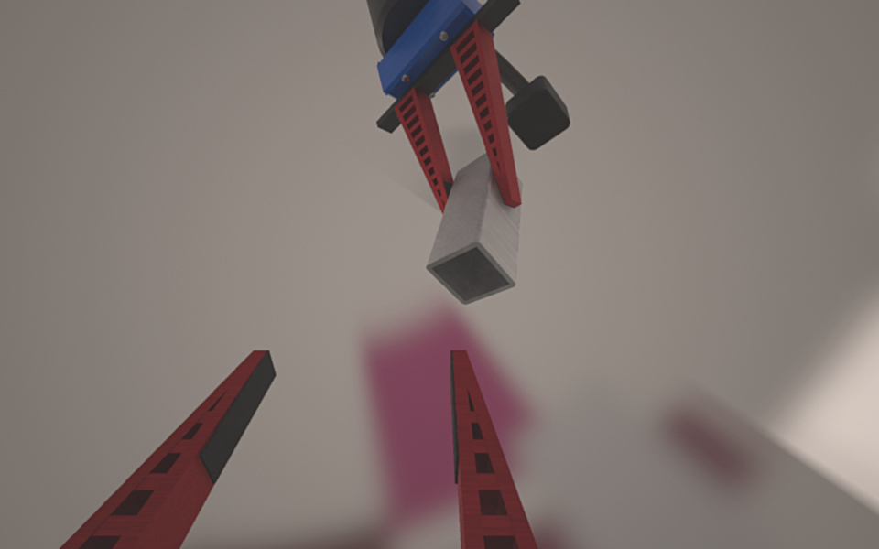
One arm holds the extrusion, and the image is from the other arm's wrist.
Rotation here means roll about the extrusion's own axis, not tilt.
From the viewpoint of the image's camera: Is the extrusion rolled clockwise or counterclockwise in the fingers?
Clockwise
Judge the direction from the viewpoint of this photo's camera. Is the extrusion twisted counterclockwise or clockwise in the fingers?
Clockwise
